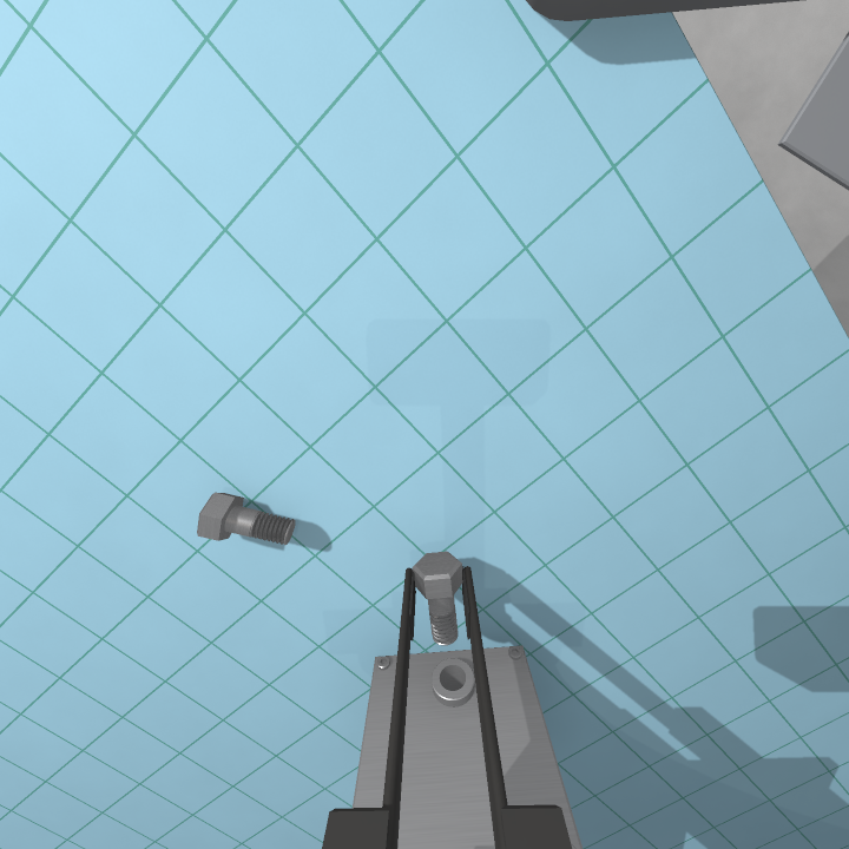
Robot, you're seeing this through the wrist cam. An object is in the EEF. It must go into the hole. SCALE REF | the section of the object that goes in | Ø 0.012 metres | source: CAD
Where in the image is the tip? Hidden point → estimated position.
[445, 635]
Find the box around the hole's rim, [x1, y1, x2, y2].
[439, 664, 466, 690]
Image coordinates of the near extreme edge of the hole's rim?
[454, 690]
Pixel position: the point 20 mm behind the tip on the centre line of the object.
[440, 596]
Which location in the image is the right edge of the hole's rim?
[465, 676]
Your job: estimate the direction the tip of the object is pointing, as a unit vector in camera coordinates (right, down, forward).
[0.11, 0.97, 0.19]
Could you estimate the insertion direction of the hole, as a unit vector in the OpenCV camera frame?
[0.09, 0.96, 0.28]
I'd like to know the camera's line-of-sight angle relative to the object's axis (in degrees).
47.4
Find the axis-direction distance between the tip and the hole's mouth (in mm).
30
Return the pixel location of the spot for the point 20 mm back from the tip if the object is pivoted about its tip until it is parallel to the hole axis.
[441, 599]
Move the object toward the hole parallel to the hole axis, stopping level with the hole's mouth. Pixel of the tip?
[450, 685]
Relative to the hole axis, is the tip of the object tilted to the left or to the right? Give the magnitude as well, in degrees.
1.1° right
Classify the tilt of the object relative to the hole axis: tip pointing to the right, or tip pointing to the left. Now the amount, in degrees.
1.1° right
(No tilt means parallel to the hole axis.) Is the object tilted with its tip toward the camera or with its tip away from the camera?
It's tilted 5.0° with its tip toward the camera.
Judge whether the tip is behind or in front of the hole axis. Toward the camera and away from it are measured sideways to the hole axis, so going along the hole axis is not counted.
in front
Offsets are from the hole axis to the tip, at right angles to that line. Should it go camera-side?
No.
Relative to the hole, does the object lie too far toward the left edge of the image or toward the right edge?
It lies too far toward the left edge.
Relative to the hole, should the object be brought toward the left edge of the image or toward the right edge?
It should be brought toward the right edge.
